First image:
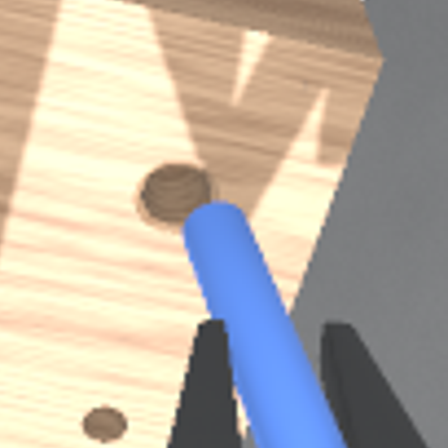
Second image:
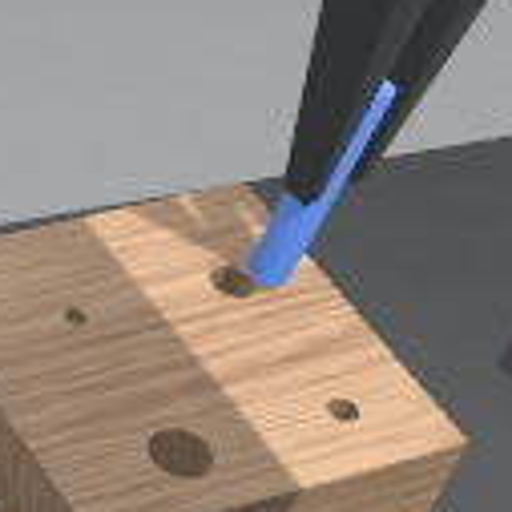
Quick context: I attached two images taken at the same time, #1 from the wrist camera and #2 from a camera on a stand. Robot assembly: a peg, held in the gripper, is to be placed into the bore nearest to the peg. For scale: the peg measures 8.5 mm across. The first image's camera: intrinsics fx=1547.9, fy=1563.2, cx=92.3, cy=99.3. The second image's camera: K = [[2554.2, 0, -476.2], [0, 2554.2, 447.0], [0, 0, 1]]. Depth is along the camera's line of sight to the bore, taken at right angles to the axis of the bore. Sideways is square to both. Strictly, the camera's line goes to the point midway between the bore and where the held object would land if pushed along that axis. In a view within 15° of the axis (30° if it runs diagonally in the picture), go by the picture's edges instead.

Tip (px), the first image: [215, 231]
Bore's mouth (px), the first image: [176, 198]
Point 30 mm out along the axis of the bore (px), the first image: [188, 345]
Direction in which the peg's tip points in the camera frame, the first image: [-0.15, -0.47, 0.87]
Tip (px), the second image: [266, 273]
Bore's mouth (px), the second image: [233, 278]
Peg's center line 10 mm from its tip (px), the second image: [288, 233]
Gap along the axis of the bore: 2.1 mm
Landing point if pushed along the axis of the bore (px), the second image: [263, 280]
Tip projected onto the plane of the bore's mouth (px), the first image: [214, 222]

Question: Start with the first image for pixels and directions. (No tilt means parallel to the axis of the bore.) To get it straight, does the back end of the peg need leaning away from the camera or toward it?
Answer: Toward the camera

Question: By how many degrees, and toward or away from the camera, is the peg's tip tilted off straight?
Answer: 2 degrees, toward the camera.

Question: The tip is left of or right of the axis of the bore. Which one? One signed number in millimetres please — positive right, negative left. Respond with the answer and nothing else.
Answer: 4.4

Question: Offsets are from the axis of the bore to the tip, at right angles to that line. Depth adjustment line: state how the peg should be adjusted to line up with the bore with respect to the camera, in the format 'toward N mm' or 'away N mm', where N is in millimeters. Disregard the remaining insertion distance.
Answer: toward 4.1 mm

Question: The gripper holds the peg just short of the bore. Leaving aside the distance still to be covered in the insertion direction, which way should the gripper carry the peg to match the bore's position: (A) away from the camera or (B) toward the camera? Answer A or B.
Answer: B

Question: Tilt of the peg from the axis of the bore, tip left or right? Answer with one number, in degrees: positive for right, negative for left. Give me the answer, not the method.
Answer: -9

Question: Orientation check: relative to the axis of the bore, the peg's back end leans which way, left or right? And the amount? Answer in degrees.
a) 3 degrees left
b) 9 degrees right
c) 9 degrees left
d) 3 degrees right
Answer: b

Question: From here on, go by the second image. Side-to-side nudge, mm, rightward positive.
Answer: -5.3 mm

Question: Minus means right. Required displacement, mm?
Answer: 5.3 mm
